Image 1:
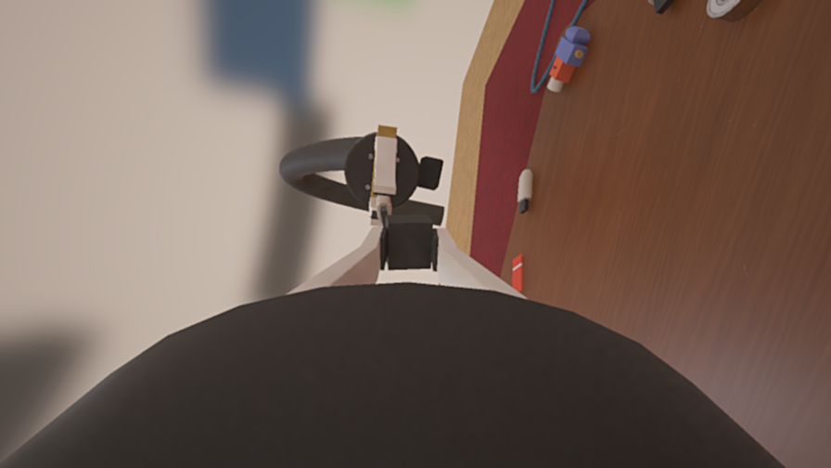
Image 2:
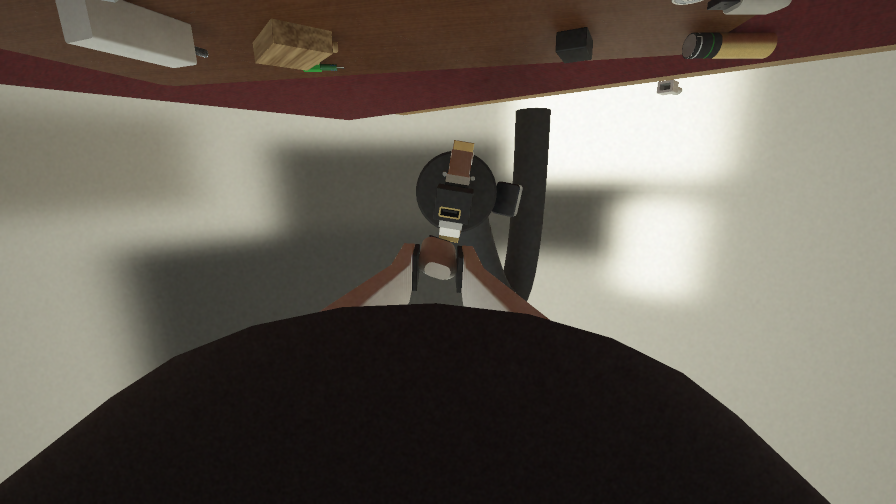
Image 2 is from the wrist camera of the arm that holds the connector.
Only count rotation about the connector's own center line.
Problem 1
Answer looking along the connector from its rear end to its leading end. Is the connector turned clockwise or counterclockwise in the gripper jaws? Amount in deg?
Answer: 16° clockwise

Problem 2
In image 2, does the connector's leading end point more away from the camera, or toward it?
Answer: away

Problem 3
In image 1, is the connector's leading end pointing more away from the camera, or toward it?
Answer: toward
